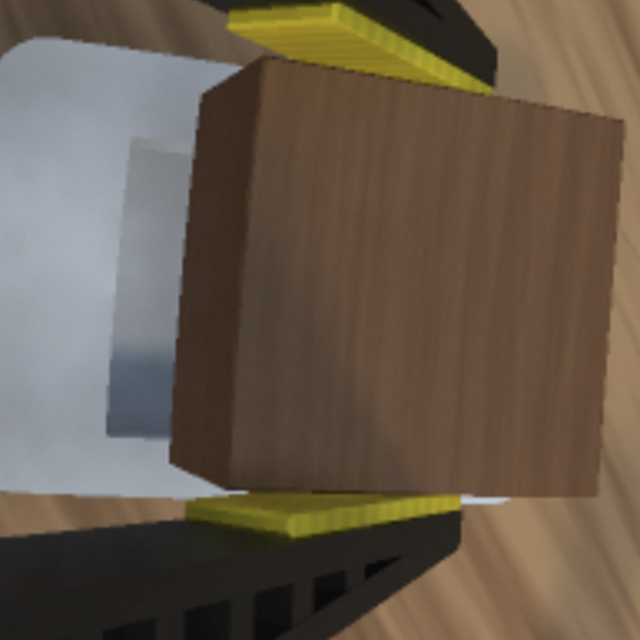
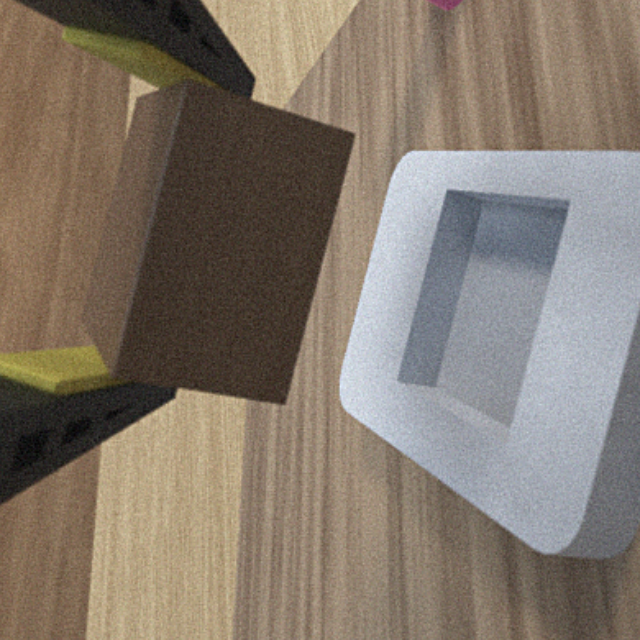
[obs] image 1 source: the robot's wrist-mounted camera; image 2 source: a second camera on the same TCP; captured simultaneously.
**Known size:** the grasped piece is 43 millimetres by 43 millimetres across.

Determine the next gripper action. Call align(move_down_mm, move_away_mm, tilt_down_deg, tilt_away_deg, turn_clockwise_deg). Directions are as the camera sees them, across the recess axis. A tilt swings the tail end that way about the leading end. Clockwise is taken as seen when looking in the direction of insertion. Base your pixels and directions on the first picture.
align(0.0, 0.0, 0, 0, 0)

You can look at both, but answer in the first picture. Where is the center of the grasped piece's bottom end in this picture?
(349, 293)

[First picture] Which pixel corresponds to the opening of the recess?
(255, 298)

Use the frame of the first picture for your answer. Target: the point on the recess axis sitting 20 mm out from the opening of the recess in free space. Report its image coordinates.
(295, 296)

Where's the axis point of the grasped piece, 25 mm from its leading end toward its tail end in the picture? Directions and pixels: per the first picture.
(431, 290)

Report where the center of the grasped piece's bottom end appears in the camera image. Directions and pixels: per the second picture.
(277, 254)

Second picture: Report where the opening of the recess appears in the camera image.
(473, 301)

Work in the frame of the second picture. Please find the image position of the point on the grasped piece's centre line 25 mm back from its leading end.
(136, 219)

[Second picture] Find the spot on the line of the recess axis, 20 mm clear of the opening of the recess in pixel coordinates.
(385, 280)

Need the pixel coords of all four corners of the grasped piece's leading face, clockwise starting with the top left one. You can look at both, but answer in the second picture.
(271, 137), (357, 133), (286, 405), (217, 346)

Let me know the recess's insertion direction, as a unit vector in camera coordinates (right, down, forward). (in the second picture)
[0.88, 0.21, 0.43]

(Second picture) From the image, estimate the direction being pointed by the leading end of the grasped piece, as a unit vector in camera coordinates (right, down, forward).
[0.87, 0.22, 0.43]

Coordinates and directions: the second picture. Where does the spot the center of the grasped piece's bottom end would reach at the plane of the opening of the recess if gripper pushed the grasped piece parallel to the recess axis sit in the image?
(473, 301)

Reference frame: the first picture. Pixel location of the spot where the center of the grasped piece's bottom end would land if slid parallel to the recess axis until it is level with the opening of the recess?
(255, 298)
